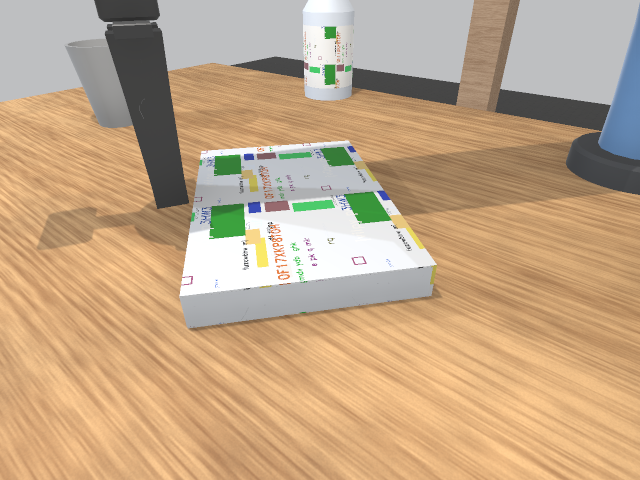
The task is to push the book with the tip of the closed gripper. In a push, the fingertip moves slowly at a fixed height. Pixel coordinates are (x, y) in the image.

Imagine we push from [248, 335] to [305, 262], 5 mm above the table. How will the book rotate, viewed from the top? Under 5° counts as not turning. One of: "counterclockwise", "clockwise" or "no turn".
counterclockwise
